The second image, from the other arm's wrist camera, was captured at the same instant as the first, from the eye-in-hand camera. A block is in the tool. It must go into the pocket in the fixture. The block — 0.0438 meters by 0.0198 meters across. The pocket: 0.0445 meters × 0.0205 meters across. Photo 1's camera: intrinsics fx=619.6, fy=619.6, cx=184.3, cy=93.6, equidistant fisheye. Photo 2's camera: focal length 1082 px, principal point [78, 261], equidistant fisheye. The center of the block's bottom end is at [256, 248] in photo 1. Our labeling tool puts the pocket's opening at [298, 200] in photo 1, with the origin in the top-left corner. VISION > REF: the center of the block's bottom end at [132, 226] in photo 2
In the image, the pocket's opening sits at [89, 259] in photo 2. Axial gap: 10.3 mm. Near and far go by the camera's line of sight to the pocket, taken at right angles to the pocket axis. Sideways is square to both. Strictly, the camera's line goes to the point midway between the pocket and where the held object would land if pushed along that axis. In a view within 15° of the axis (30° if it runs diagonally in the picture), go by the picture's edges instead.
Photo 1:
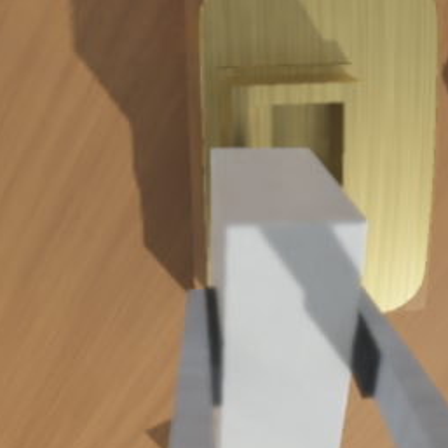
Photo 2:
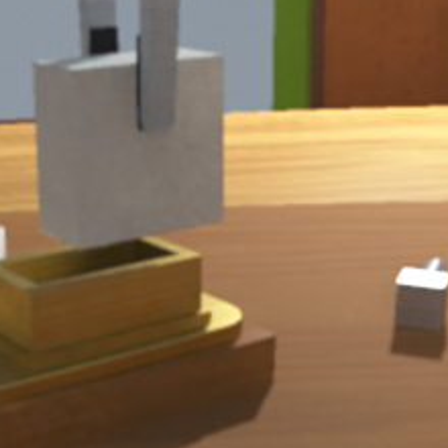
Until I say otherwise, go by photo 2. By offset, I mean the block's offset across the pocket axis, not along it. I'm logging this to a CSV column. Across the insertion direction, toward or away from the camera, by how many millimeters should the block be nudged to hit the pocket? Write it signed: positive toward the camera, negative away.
-5
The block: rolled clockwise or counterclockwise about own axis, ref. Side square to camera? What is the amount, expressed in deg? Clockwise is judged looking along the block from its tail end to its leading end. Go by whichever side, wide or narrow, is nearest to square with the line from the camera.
counterclockwise, 33.0°
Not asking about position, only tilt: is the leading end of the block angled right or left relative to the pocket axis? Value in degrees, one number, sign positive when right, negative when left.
0.6
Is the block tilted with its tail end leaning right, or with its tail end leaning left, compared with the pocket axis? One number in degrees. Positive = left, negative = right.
0.6
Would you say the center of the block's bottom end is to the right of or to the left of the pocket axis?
right
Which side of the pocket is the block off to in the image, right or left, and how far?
Right, 11 mm
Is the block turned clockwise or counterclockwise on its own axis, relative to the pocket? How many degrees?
clockwise, 2.1°
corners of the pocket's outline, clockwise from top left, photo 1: [252, 105], [344, 101], [338, 285], [253, 291]
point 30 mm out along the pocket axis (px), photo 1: [327, 255]
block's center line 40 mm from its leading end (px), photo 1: [284, 347]
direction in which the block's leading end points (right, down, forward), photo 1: [0.00, -0.15, 0.99]
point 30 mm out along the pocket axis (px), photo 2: [87, 148]
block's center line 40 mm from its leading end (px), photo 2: [129, 72]
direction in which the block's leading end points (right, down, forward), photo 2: [0.03, 0.95, 0.31]
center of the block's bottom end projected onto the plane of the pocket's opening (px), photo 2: [132, 264]
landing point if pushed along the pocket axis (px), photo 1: [251, 230]
